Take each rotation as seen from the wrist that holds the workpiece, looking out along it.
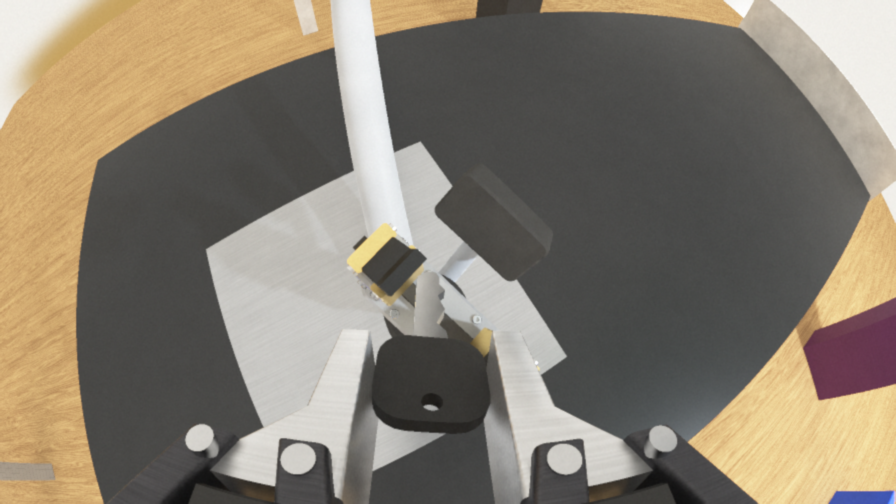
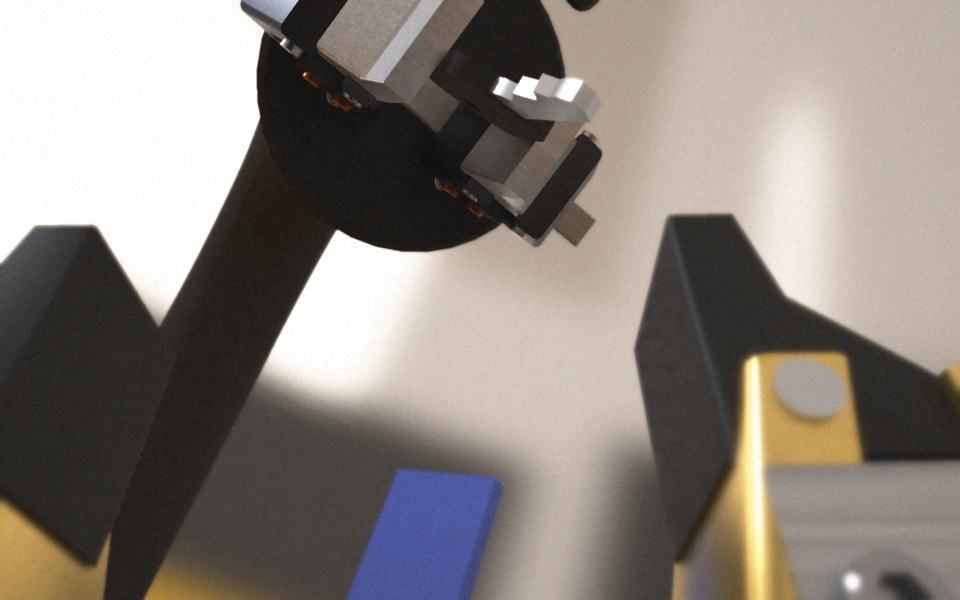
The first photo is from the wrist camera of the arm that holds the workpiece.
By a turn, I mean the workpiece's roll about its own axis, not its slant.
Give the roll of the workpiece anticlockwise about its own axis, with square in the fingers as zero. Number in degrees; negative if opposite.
-6.1
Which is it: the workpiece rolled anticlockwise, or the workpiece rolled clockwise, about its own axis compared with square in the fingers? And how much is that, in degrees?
6.1° clockwise
